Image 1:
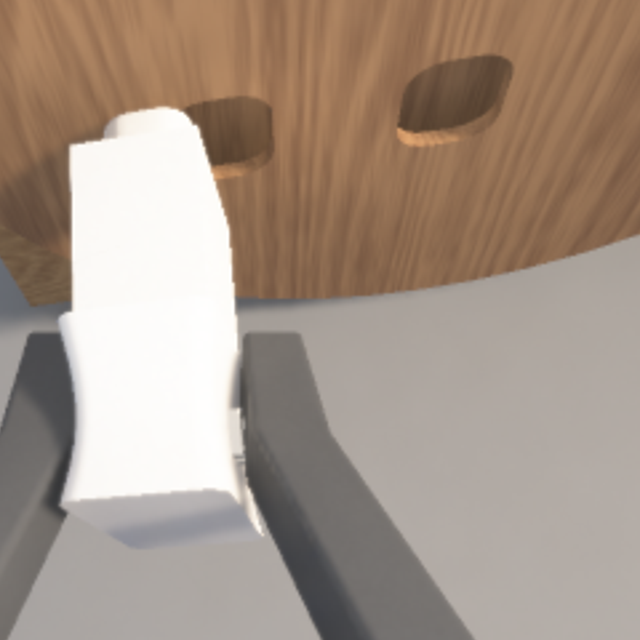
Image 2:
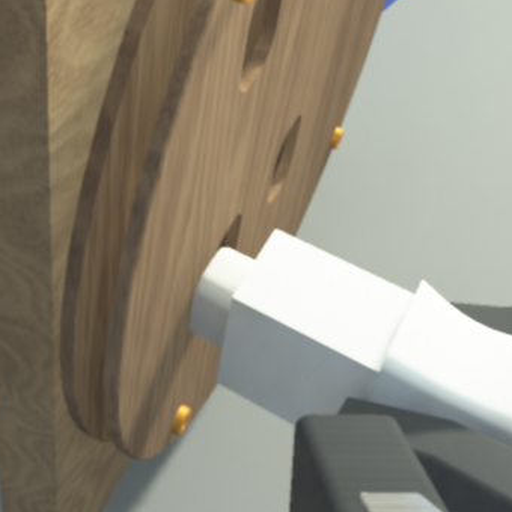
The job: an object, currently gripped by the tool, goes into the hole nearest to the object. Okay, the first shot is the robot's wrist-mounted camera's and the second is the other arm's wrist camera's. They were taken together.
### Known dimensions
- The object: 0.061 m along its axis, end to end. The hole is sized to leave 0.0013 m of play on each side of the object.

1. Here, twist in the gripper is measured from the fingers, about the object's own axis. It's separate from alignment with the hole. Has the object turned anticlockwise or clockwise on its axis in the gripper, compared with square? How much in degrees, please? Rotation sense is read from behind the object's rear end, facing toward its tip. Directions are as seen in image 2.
anticlockwise, 12°

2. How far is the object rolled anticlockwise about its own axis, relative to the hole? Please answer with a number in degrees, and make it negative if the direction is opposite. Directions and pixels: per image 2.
5

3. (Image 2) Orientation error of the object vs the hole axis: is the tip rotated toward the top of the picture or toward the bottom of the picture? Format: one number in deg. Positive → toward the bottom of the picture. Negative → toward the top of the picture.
-4

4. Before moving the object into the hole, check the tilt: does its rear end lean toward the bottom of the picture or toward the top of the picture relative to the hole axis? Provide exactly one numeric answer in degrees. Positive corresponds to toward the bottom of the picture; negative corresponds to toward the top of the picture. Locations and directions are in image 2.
4

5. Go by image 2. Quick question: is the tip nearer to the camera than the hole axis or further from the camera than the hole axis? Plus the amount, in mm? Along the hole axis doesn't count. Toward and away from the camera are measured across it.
nearer, 9.5 mm

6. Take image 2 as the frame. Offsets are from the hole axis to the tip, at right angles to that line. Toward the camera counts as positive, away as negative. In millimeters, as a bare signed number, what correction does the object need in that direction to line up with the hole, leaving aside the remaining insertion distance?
-9.5

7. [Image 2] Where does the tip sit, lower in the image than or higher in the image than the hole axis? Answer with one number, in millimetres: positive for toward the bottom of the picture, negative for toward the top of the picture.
6.4

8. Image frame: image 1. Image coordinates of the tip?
(154, 143)

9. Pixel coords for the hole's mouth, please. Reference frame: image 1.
(222, 141)

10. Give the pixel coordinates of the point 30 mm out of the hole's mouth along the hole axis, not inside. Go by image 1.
(247, 307)

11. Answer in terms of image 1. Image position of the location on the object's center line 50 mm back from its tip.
(169, 446)

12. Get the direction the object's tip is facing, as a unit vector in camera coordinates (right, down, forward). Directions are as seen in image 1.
[-0.04, -0.95, 0.32]

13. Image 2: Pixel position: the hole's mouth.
(223, 262)

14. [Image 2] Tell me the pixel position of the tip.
(206, 288)

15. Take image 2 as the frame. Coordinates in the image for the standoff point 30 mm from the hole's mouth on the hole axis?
(359, 319)

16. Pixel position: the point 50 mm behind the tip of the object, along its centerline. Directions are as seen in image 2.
(446, 412)

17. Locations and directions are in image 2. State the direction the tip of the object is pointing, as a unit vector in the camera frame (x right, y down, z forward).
[-0.85, -0.40, 0.35]

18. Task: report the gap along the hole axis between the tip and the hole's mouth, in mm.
0.7 mm

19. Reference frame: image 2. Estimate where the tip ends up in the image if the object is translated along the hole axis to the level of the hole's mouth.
(203, 287)

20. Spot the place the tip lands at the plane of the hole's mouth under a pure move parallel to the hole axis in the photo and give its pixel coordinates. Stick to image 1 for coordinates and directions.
(153, 140)

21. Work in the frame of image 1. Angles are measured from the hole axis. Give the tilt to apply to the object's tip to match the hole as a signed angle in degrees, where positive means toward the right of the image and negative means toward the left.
-3°
